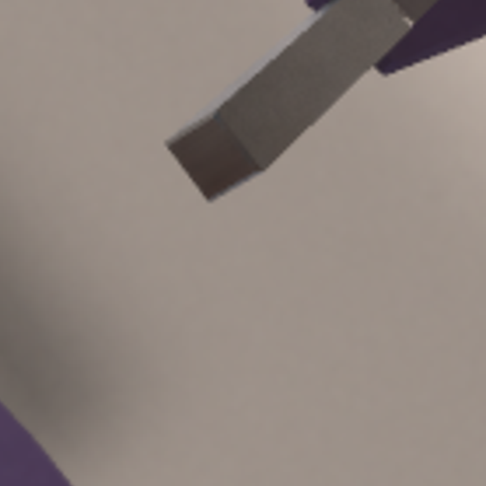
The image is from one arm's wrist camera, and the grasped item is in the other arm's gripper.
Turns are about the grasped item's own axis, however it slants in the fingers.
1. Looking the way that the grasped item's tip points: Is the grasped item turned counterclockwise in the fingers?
yes
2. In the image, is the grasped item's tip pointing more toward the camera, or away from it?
toward
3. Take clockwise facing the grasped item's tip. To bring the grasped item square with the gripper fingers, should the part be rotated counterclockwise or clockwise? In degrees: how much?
counterclockwise, 11°
